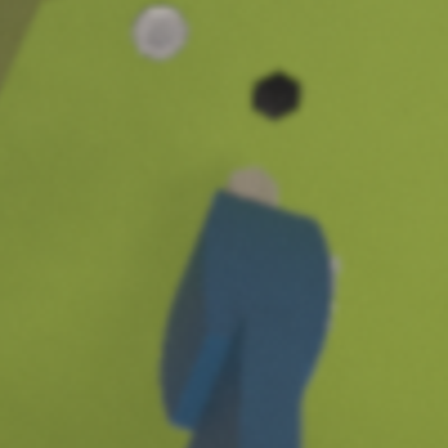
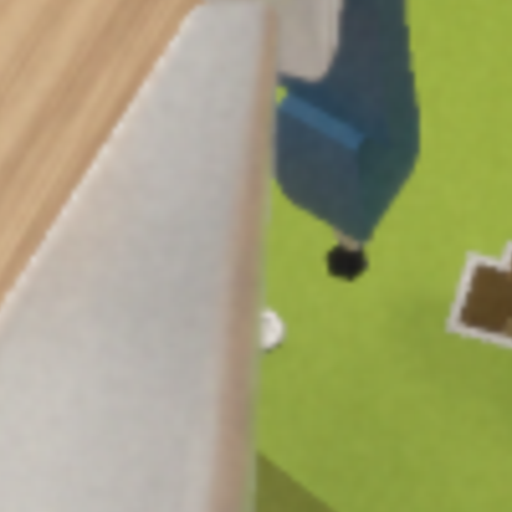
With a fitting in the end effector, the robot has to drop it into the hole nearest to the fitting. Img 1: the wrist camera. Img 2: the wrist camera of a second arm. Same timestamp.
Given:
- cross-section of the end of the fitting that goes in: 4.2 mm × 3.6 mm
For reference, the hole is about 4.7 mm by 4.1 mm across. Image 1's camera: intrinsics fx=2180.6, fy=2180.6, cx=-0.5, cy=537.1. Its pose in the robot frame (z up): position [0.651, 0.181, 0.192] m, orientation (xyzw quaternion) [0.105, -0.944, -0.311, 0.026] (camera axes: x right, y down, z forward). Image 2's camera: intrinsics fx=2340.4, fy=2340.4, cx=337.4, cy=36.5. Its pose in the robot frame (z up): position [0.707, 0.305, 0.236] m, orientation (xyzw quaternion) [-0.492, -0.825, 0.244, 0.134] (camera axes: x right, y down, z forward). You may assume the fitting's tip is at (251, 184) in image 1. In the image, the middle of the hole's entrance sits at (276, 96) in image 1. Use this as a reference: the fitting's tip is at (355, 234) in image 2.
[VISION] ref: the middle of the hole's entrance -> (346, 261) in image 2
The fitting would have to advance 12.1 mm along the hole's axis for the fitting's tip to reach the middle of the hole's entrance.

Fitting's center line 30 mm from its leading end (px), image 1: (242, 390)
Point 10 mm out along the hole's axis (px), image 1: (287, 150)
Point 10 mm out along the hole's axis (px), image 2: (345, 214)
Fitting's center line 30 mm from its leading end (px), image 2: (340, 97)
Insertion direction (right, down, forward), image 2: [0.02, 0.53, 0.85]
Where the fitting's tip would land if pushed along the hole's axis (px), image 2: (356, 291)
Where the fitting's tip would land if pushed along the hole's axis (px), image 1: (239, 116)
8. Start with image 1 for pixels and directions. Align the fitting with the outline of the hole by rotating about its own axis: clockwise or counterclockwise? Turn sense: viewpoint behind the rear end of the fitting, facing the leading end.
Counterclockwise
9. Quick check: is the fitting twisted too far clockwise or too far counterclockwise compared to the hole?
clockwise
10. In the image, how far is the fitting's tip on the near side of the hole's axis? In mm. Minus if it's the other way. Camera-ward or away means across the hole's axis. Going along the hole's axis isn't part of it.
-1
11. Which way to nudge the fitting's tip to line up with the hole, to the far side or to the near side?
Near side
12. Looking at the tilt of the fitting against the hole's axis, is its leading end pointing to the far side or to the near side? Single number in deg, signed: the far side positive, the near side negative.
1.3
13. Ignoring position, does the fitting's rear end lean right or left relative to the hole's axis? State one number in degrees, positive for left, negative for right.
5.3
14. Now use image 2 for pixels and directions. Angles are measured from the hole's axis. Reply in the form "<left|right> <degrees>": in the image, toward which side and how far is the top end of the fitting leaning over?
left 1.7
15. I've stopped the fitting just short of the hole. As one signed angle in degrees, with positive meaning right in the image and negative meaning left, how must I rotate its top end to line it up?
1.7°
